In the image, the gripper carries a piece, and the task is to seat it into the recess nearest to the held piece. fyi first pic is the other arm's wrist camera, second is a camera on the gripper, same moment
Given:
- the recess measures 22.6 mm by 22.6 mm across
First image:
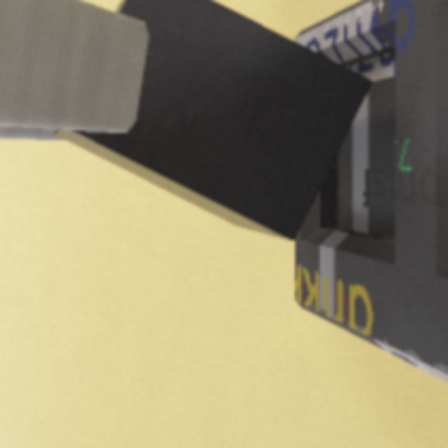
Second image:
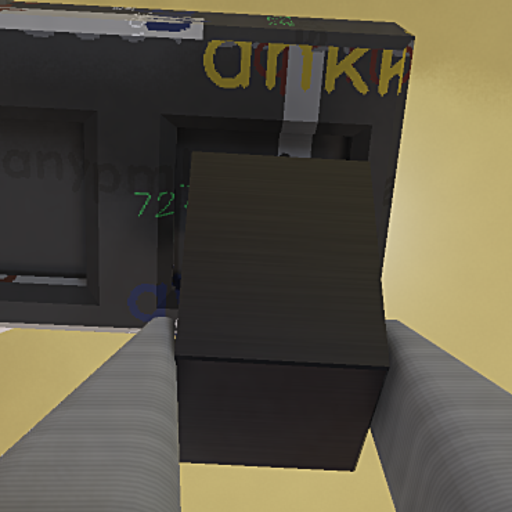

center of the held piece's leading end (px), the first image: (299, 162)
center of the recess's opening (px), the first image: (341, 146)
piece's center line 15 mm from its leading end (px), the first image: (195, 110)
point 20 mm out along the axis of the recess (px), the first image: (183, 146)
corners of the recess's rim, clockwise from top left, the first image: (306, 69), (385, 41), (385, 244), (306, 227)
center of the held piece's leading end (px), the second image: (273, 218)
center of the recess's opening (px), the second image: (259, 221)
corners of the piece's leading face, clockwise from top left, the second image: (192, 149), (369, 159), (343, 276), (190, 268)
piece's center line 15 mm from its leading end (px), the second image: (273, 310)
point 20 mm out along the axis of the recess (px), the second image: (265, 279)
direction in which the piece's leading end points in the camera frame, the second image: [0.03, -0.79, 0.61]
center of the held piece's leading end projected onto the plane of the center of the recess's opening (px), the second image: (271, 206)
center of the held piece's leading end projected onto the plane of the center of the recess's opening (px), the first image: (336, 162)

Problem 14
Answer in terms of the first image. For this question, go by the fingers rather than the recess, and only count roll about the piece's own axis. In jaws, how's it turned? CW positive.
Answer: -2°

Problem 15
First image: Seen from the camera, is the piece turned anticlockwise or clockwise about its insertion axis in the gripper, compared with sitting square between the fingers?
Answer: Anticlockwise

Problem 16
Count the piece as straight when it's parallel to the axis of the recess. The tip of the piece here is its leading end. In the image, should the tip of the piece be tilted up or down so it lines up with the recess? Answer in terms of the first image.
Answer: up

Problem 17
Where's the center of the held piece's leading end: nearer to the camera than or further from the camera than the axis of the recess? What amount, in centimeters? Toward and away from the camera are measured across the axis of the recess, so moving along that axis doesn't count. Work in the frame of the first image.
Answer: 0.1 cm further

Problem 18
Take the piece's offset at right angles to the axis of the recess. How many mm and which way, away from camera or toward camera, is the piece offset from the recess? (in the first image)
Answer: 1 mm away from the camera.

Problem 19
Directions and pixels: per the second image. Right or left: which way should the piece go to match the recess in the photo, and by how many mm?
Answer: Left, 2 mm
